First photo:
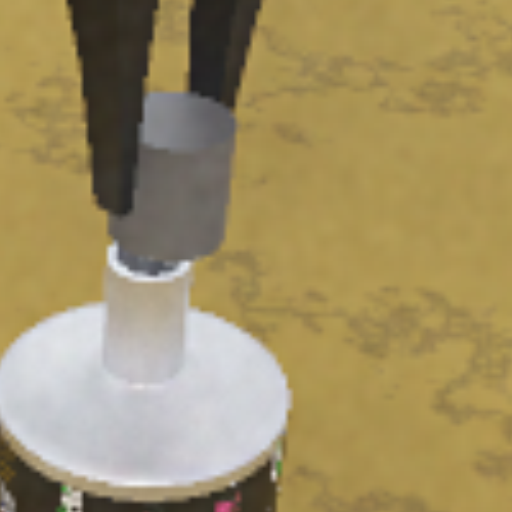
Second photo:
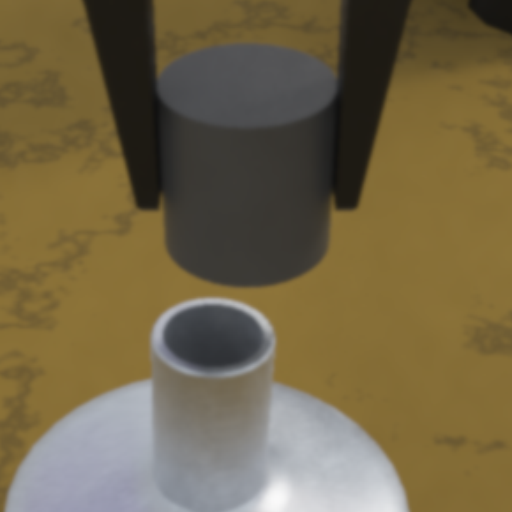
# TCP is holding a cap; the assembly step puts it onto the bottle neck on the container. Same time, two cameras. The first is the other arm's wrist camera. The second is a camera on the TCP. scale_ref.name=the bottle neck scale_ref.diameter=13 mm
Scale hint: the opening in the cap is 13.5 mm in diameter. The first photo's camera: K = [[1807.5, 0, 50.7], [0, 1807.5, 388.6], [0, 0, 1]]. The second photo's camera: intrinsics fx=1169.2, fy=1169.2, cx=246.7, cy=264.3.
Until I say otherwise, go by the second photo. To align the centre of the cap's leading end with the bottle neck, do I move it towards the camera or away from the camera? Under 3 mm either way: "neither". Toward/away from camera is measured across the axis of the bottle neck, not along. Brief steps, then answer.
The second photo: lower end at (247, 239), bottle neck at (213, 334)
The first photo: lower end at (166, 232), bottle neck at (149, 255)
Let g be the gap along the axis, d the offset away from the second photo's camera, and s the offset to the right in the second photo
s ≈ 3.2 mm
In the second photo it looks 10.0 mm out along the axis: 0.78 g + 0.63 d - 0.01 s = 10.0
In the first photo it looks 3.5 mm out along the axis: 0.83 g - 0.36 d - 0.43 s = 3.5
Solving: g = 8.3 mm, d = 5.6 mm
Answer: Towards
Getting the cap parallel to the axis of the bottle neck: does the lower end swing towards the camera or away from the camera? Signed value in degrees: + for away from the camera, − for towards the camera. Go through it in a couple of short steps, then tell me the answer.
Lower end at (247, 239)
10 mm back along its center line: (247, 157)
If it were straight, that would be at (251, 156)
The difference has a component of 0.8 px towards the camera
At about 5.06 px/mm, that's 0.8 / 5.06 = 0.2 mm
Its rear end leans asin(0.2 / 10) = 1° that way, so its lower end points away from the camera
Answer: -1
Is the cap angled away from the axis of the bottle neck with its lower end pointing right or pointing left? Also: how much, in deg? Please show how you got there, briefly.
Lower end at (247, 239)
10 mm back along its center line: (247, 157)
If it were straight, that would be at (251, 156)
The difference has a component of 3.9 px left
At about 10.05 px/mm, that's 3.9 / 10.05 = 0.4 mm
Its rear end leans asin(0.4 / 10) = 2° that way, so its lower end points right
Answer: Right, 2°
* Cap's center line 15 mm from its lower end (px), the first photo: (174, 140)
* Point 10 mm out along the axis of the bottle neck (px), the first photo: (153, 199)
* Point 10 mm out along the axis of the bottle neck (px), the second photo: (215, 256)
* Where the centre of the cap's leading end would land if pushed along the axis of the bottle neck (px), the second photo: (244, 303)
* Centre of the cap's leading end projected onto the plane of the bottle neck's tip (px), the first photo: (163, 279)
